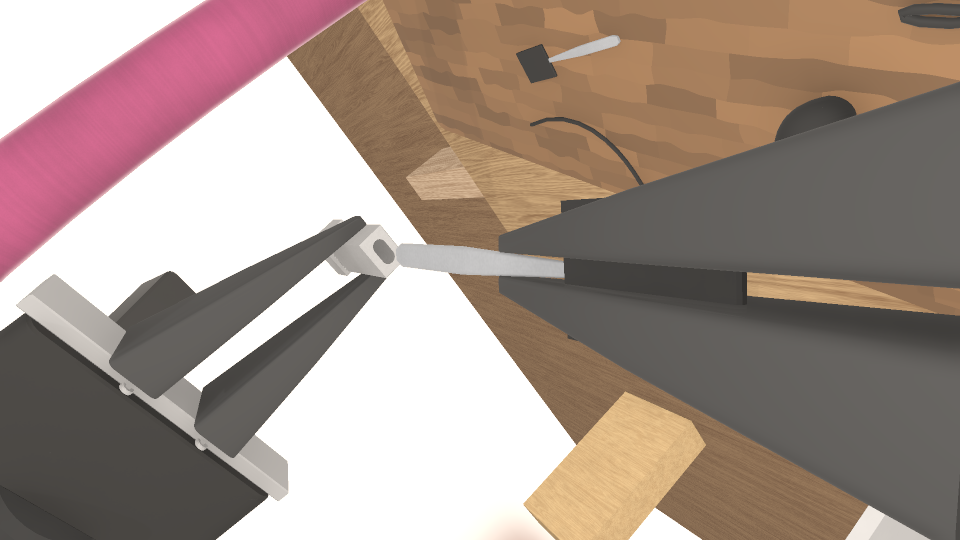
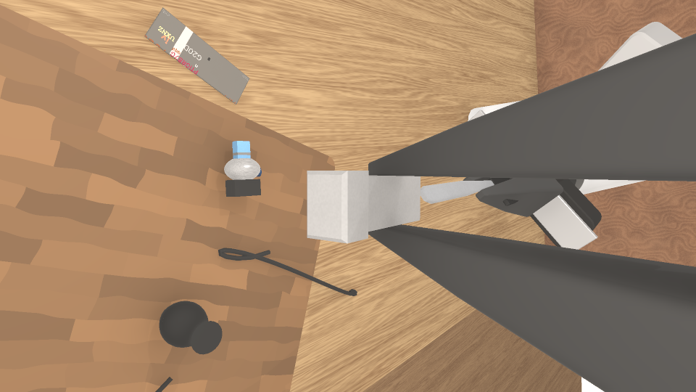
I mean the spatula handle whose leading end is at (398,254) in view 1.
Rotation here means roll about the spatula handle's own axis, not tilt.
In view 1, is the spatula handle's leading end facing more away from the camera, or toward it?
Away
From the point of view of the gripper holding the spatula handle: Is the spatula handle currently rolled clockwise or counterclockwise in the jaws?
Counterclockwise
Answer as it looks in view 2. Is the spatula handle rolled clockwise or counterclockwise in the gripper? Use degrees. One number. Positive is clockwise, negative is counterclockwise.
4
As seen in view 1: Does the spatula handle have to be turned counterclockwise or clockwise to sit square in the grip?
Clockwise
